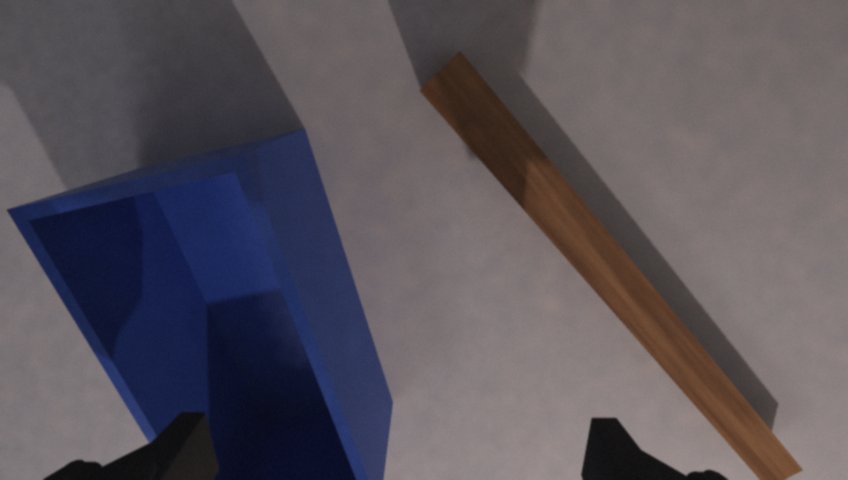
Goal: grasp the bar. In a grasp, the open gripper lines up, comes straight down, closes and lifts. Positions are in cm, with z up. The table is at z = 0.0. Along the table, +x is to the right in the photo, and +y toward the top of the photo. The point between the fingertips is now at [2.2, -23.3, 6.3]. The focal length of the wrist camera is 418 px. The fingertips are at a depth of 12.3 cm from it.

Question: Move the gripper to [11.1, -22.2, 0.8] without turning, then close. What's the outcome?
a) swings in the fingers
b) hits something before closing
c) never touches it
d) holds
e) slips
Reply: d

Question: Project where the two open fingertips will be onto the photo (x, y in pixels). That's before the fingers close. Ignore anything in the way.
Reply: [491, 314] and [766, 316]

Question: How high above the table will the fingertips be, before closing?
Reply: 0.8 cm

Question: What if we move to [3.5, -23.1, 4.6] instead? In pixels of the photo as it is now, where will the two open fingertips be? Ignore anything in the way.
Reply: [275, 395] and [609, 399]
